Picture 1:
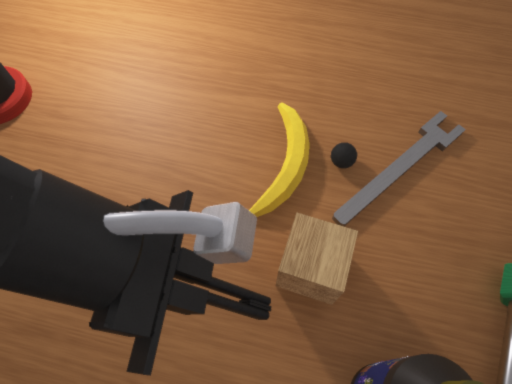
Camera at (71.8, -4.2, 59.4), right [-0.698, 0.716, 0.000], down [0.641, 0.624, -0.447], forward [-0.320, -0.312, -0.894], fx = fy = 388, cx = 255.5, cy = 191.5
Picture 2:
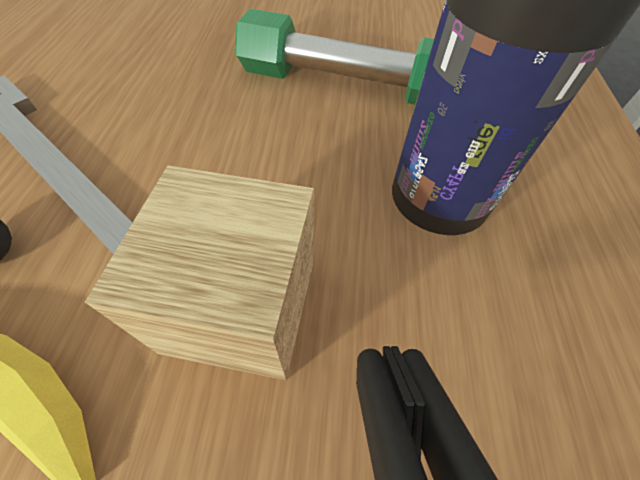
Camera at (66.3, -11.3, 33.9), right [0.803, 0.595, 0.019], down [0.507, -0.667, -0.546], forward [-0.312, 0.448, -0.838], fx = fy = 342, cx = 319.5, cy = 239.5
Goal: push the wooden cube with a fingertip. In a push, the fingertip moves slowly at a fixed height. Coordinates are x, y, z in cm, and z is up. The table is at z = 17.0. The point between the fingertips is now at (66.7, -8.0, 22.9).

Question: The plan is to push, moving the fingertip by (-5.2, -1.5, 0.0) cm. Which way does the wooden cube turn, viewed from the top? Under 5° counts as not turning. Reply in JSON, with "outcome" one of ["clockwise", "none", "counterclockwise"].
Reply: {"outcome": "clockwise"}

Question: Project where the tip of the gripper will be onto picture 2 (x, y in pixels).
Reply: (232, 310)
